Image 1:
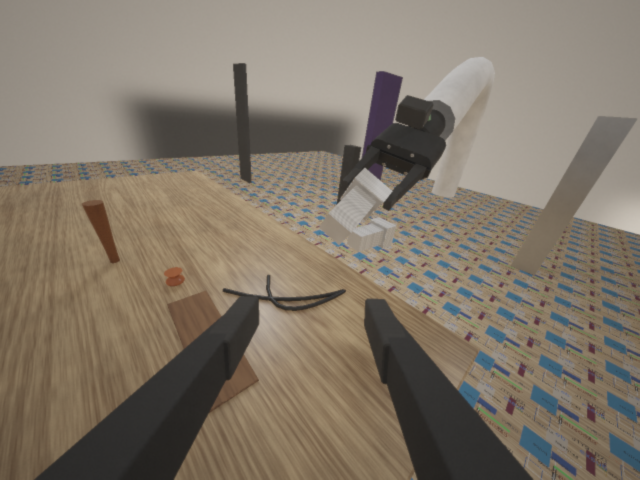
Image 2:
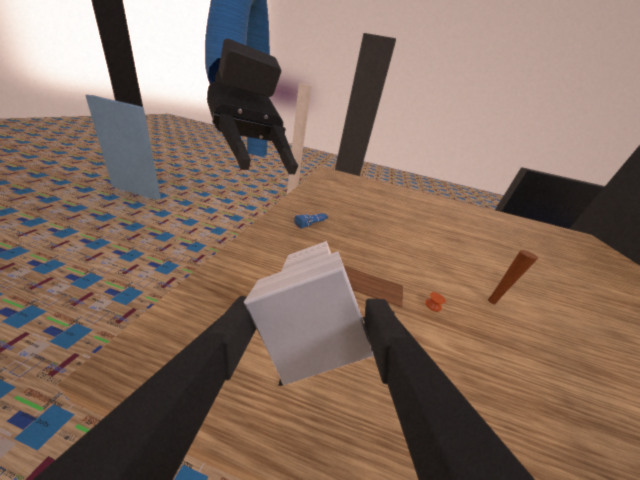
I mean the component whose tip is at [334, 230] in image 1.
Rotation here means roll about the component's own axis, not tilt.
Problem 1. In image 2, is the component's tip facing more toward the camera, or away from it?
away
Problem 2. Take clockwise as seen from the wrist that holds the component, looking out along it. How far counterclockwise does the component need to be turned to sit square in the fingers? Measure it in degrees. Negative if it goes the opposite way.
-21
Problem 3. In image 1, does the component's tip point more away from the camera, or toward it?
toward
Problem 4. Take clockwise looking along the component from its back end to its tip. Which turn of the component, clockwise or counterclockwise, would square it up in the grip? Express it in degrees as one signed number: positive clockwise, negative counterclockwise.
+21
